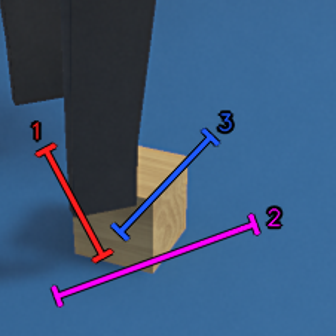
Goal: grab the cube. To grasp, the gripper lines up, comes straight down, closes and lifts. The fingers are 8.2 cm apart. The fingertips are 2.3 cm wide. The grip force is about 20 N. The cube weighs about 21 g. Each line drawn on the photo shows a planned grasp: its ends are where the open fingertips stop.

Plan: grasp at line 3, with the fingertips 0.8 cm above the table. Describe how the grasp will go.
A finger hits the cube on the way in.
